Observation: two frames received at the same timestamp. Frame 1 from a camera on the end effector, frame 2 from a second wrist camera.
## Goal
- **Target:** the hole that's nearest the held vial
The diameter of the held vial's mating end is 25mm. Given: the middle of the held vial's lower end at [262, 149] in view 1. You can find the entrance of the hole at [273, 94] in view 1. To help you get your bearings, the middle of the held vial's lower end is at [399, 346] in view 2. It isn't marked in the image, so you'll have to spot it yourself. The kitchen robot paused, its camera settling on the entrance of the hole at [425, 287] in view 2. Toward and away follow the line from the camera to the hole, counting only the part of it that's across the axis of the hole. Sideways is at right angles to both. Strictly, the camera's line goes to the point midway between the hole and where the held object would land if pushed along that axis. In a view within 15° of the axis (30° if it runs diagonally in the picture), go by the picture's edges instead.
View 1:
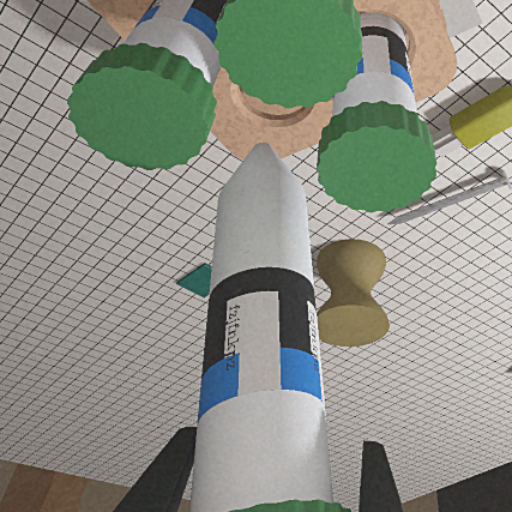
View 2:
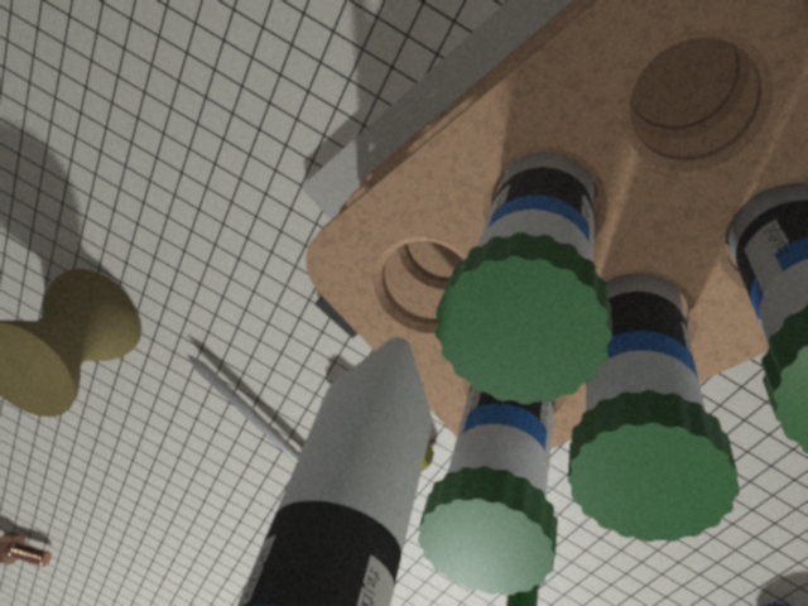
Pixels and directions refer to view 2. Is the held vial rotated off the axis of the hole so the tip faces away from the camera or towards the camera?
towards
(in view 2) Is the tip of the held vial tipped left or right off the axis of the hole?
left
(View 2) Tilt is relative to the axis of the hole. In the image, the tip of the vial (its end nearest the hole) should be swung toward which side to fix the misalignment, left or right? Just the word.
right
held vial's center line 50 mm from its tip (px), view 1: [262, 282]
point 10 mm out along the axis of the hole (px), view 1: [269, 111]
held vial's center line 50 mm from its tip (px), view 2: [343, 520]
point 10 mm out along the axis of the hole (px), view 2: [417, 304]
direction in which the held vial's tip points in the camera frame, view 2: [0.21, -0.62, 0.76]
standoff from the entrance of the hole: 30.3 mm
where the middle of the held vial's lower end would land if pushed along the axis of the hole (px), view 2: [425, 288]
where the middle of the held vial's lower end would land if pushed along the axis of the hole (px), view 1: [274, 95]
